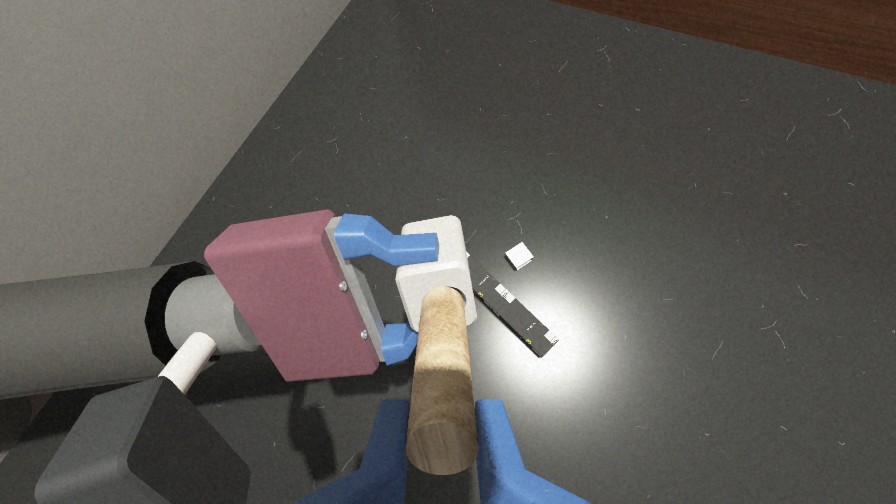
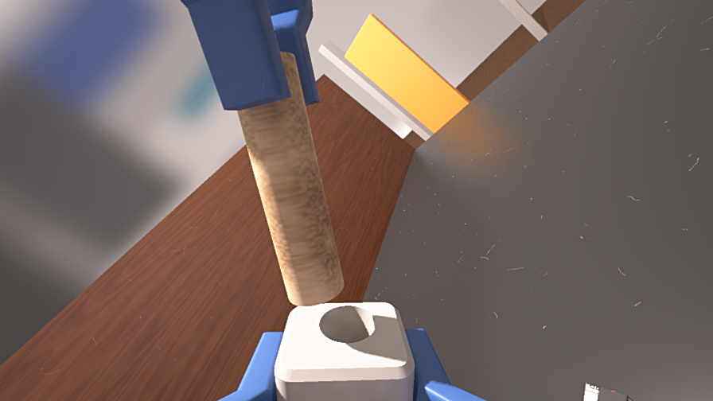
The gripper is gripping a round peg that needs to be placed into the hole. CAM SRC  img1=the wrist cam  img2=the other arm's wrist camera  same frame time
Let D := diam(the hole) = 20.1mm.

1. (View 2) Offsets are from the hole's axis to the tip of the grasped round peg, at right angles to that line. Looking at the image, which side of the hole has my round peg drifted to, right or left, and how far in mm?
Left, 10.5 mm
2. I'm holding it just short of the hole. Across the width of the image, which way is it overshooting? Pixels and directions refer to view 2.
To the left.
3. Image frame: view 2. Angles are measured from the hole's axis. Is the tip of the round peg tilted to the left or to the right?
The tip is tilted to the right.
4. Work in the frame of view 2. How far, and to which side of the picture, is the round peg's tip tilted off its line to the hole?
10° to the right
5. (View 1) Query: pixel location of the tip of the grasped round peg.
[442, 305]
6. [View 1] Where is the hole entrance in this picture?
[446, 302]
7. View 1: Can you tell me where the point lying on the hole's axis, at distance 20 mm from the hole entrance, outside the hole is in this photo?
[448, 331]
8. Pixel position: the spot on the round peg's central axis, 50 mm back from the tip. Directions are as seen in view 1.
[442, 386]
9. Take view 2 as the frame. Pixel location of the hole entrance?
[347, 322]
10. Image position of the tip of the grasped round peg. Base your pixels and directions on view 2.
[316, 288]
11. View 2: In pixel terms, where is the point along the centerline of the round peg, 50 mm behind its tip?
[280, 143]
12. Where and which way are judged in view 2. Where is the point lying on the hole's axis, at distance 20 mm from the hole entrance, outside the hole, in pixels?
[346, 271]
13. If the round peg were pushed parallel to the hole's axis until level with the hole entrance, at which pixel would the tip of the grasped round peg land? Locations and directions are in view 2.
[317, 323]
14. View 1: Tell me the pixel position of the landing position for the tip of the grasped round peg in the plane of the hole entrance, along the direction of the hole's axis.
[441, 286]
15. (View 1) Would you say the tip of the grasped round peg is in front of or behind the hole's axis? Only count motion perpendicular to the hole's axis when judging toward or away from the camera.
in front
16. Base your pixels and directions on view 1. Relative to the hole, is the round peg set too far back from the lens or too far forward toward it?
Too far forward toward the lens, 10.3 mm.
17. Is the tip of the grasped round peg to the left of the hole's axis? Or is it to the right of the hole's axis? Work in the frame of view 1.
left
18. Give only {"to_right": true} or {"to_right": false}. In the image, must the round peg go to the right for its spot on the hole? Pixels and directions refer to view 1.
{"to_right": true}
